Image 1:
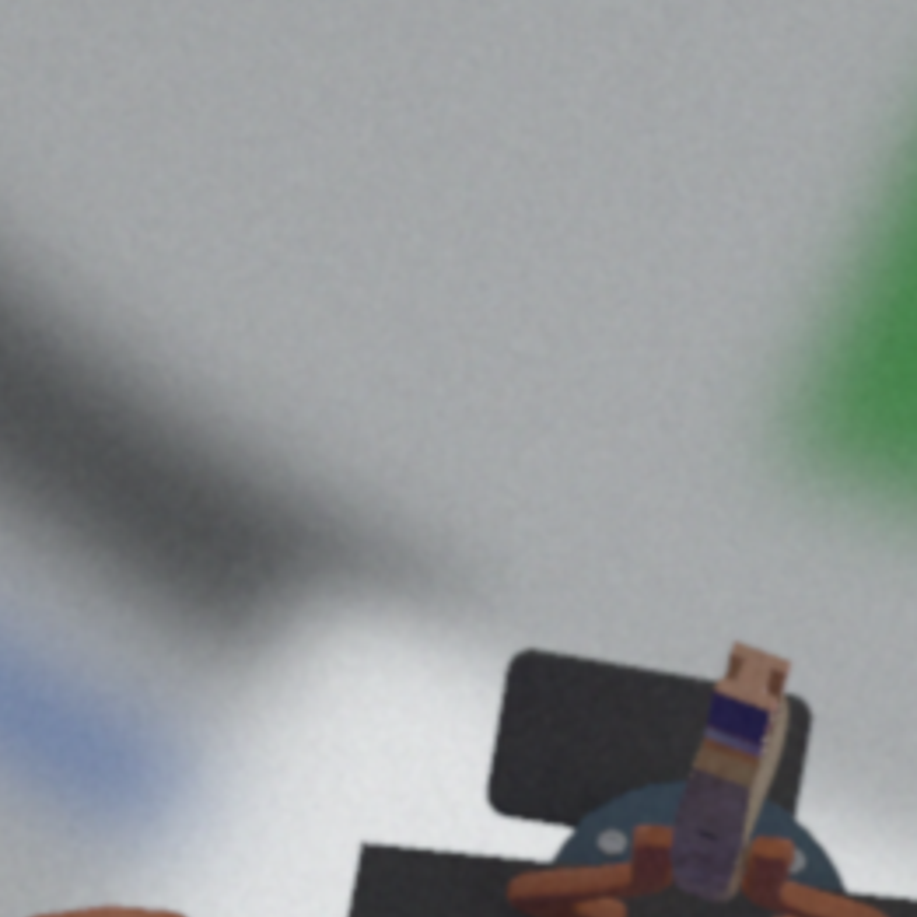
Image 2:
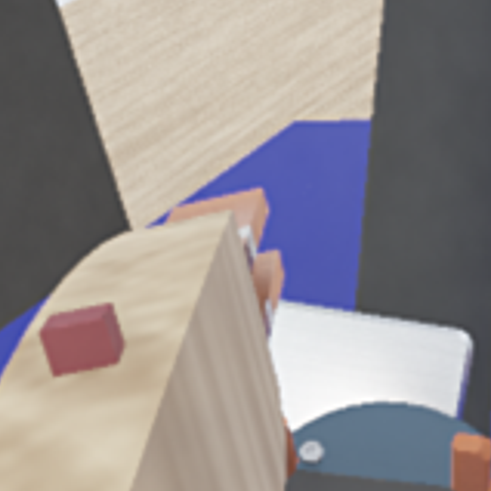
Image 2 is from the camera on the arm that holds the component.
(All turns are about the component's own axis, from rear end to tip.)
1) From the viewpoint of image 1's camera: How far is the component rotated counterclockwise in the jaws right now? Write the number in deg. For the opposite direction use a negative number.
-15.8
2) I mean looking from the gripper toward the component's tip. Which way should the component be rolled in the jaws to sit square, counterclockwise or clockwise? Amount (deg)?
Clockwise, 15.8°
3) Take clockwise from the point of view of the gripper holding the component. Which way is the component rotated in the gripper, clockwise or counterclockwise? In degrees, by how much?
Counterclockwise, 15.8°
